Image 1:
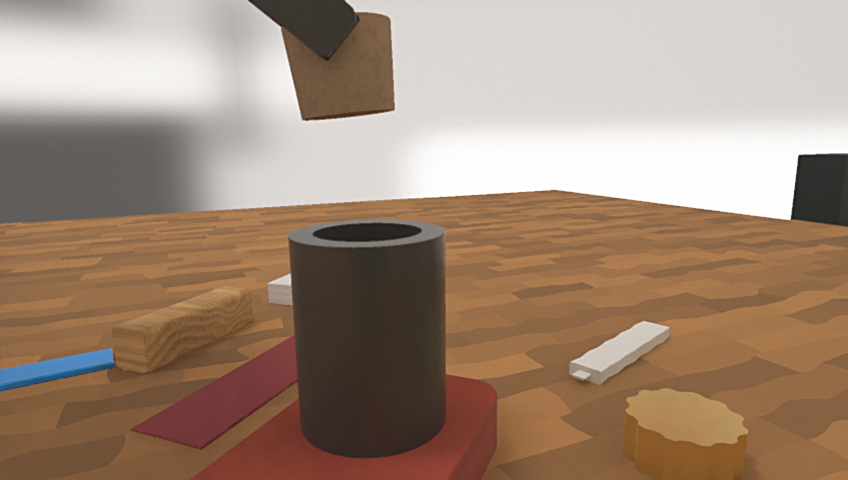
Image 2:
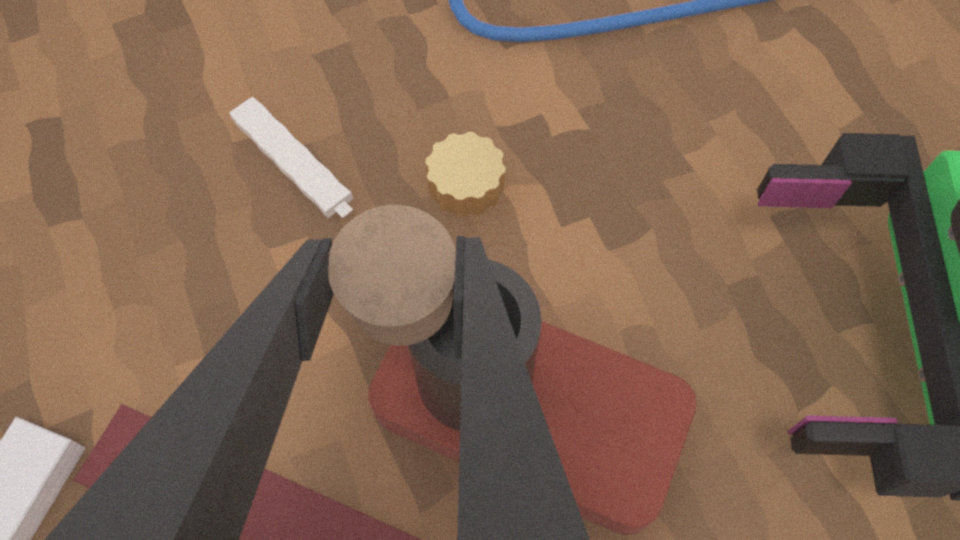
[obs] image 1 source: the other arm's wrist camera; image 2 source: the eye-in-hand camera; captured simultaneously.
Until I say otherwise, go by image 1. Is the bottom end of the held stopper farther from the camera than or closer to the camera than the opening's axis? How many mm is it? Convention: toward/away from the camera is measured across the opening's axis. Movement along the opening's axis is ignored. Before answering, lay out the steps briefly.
Image 1: bottom at (348, 115), opening at (367, 231)
Image 2: bottom at (401, 296), opening at (472, 319)
Let g be the gap along the axis, d the offset away from image 1's camera, and s the offset to the right in image 1
s ≈ -3.8 mm
In image 1 it looks 32.5 mm out along the axis: 0.98 g + 0.17 d = 32.5
In image 2 it looks -17.8 mm across the axis (right is positive): -1.0 d - 0.07 s = -17.8
Solving: g = 30.0 mm, d = 18.1 mm
Answer: 18.1 mm farther

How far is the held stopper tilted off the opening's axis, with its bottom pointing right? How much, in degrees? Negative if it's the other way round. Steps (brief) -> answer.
Bottom at (348, 115)
10 mm back along its center line: (343, 78)
If it were straight, that would be at (347, 77)
The difference has a component of 3.7 px left
At about 3.67 px/mm, that's 3.7 / 3.67 = 1.0 mm
Its top leans asin(1.0 / 10) = 6° that way, so its bottom points right
Answer: +6
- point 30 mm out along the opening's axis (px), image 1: (363, 111)
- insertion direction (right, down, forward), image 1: [0.01, 0.98, 0.19]
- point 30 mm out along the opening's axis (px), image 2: (471, 275)
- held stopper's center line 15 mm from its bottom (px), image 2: (396, 276)
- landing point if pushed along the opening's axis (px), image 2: (411, 338)
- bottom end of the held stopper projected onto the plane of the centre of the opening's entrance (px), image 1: (353, 221)
